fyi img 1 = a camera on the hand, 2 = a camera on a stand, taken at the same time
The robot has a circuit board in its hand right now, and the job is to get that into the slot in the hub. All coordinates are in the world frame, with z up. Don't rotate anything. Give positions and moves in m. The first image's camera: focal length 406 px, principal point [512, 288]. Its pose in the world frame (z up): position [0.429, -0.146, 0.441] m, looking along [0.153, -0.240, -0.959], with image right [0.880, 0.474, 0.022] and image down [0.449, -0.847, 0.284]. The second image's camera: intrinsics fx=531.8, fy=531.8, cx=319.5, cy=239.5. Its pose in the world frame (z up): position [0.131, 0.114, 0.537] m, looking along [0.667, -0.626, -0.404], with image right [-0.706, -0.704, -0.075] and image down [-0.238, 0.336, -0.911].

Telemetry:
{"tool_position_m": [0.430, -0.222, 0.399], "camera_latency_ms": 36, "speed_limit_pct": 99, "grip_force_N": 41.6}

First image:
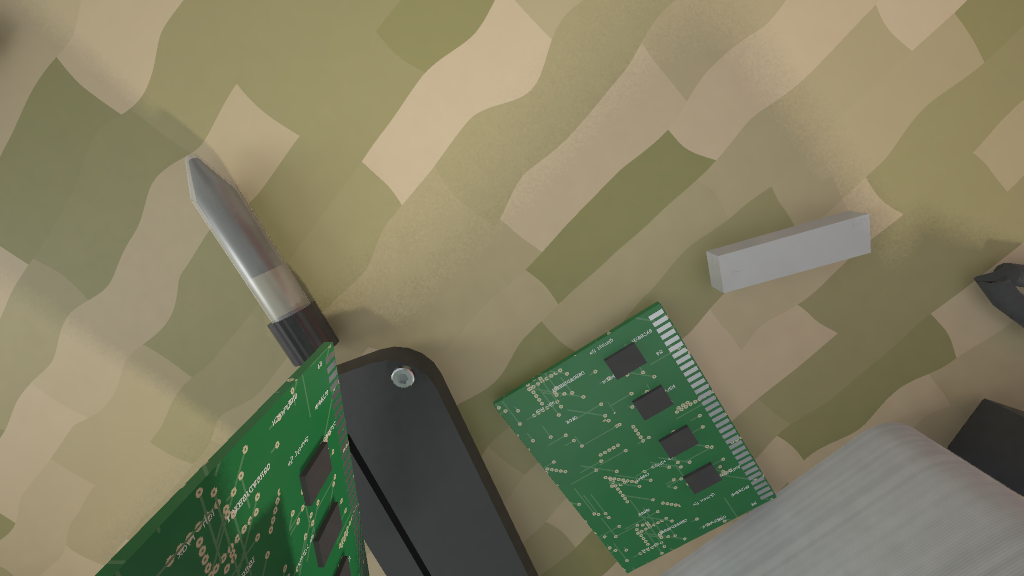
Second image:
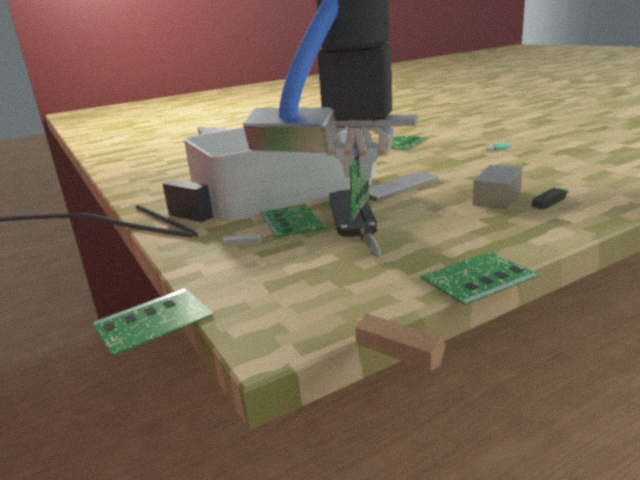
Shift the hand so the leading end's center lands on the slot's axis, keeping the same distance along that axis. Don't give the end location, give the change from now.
[0.020, -0.021, 0.000]
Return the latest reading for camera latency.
36 ms
